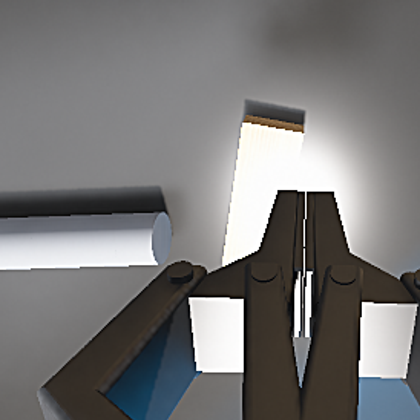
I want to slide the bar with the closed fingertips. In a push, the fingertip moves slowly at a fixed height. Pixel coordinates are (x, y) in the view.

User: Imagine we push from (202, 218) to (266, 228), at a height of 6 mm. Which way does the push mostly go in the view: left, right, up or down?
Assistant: right

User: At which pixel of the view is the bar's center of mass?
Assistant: (260, 203)

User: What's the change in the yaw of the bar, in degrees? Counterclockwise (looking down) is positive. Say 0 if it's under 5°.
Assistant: 31
